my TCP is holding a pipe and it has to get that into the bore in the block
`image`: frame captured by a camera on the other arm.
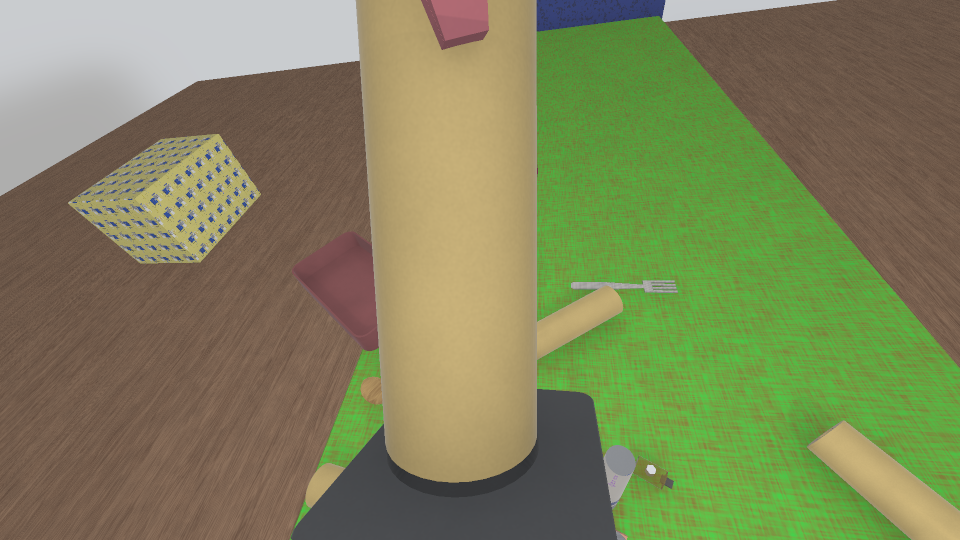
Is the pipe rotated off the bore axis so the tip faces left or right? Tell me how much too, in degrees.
Left, 1°
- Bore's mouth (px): (463,438)
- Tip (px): (461,427)
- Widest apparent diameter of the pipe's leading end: 151 px
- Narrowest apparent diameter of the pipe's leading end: 89 px
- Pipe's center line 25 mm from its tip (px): (458,329)
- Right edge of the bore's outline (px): (537,433)
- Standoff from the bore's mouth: 0.30 cm
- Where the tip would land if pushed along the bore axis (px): (462,439)
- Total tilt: 1°
